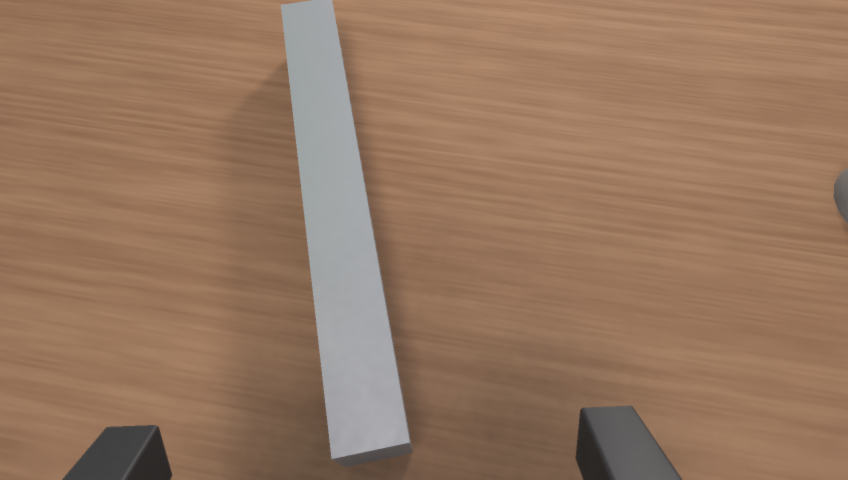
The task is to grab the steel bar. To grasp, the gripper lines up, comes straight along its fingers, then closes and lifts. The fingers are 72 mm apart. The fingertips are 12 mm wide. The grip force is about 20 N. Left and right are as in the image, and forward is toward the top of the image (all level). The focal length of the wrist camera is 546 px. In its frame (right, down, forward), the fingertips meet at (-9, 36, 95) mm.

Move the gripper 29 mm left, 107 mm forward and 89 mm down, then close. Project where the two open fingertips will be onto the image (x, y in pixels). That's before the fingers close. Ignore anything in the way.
(246, 199) and (422, 192)

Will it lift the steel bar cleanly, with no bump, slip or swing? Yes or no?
Yes

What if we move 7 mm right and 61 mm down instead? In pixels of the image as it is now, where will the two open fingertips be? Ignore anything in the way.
(287, 476) and (549, 466)

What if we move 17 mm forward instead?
(184, 357) and (566, 342)

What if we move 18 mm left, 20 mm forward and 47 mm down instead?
(190, 392) and (458, 381)
